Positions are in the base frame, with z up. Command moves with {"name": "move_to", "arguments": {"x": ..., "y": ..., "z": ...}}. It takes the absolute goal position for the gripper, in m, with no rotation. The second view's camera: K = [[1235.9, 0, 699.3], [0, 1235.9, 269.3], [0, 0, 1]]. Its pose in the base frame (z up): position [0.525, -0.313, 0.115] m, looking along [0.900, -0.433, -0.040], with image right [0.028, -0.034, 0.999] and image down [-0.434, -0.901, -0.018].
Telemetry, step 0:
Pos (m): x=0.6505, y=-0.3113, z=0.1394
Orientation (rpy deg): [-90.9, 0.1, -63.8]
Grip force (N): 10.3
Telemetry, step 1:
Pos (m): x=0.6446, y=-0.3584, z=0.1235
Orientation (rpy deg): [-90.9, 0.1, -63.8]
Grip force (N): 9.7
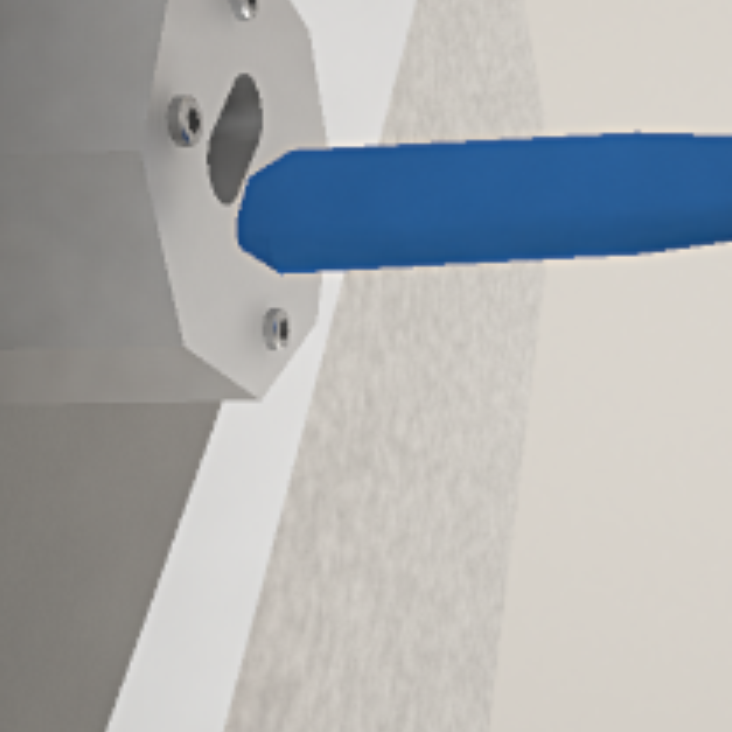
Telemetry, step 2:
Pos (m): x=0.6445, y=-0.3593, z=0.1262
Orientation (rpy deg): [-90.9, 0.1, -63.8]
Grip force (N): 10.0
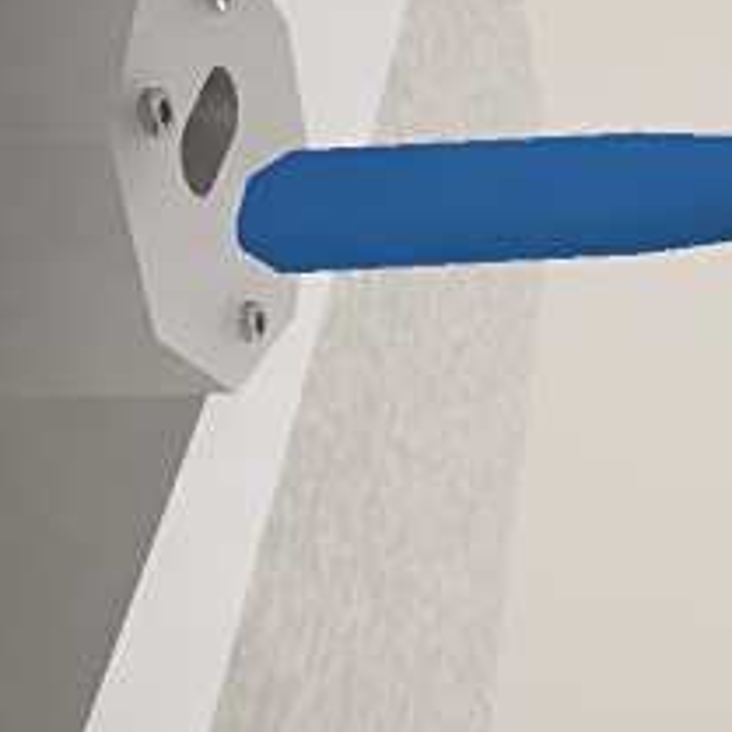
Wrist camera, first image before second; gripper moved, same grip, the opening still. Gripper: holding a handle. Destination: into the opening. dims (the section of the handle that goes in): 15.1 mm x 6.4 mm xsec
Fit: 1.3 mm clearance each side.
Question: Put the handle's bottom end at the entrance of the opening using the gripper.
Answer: {"name": "move_to", "arguments": {"x": 0.6598, "y": -0.3556, "z": 0.1172}}
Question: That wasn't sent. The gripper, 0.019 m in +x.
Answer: {"name": "move_to", "arguments": {"x": 0.6635, "y": -0.3593, "z": 0.1262}}
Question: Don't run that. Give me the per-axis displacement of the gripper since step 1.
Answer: x=-0.0001, y=-0.0009, z=0.0027
